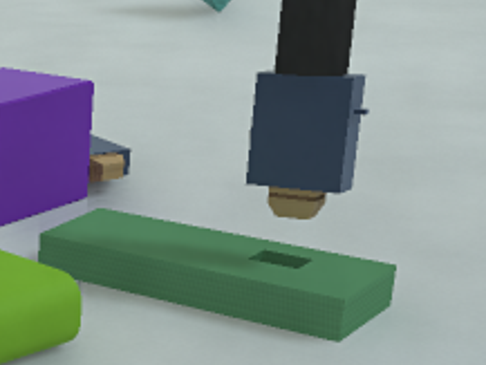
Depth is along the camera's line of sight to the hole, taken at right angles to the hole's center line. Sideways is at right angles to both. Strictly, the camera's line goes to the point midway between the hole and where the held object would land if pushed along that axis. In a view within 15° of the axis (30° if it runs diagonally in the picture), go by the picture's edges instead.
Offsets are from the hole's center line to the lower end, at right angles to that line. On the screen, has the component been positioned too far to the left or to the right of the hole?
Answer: It has been positioned too far to the right.
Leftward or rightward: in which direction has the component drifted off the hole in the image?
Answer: Rightward
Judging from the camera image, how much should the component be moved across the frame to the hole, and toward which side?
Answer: 2 mm toward the left
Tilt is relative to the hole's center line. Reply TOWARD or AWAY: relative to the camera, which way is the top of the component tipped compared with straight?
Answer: AWAY
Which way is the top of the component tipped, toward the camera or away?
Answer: away
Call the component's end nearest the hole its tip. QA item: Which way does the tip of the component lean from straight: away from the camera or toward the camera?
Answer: The tip leans 6° toward the camera.
